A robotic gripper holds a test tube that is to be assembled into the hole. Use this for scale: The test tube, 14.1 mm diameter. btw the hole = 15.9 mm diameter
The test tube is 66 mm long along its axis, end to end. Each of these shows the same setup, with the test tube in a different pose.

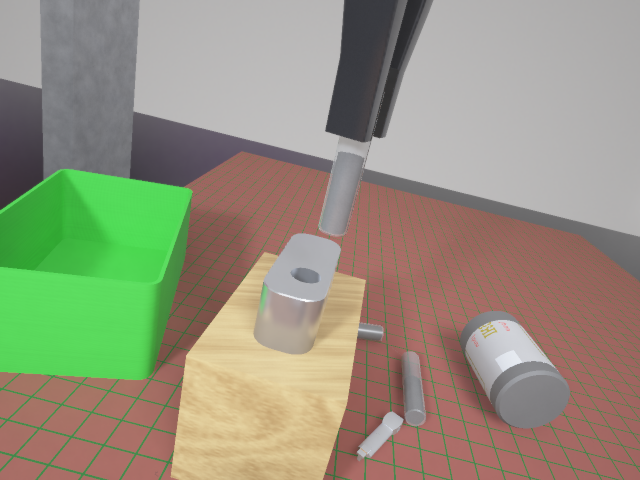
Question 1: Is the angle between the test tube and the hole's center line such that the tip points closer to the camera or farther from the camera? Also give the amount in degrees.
0.0 degrees
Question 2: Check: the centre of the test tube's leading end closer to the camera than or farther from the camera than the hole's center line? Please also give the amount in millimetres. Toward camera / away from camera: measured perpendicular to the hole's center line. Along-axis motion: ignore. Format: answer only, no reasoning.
Closer, 3 mm
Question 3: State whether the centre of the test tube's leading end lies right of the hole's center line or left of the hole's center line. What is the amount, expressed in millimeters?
Right, 7 mm
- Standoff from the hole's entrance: 28 mm

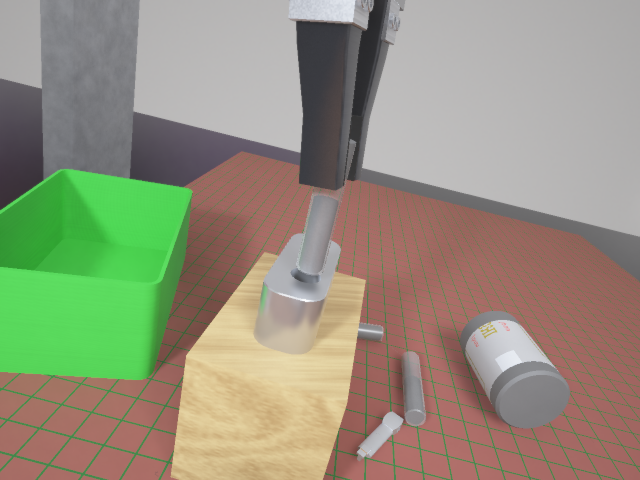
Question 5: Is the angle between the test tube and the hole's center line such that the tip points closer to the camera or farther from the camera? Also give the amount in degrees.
Farther, 0.2 degrees
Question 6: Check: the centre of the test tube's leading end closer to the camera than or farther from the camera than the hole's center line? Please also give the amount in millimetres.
Closer, 2 mm
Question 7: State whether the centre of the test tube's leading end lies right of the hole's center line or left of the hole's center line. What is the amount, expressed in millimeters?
Right, 1 mm
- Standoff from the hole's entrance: 5 mm

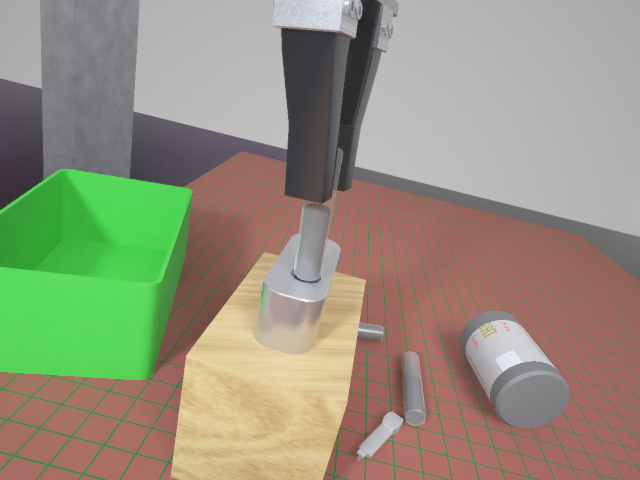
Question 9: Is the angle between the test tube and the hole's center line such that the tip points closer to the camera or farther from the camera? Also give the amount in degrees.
Farther, 9.5 degrees
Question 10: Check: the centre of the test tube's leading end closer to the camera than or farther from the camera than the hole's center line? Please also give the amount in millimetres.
0 mm
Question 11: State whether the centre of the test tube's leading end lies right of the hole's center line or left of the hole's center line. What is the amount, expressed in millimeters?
Right, 1 mm
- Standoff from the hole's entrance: 1 mm
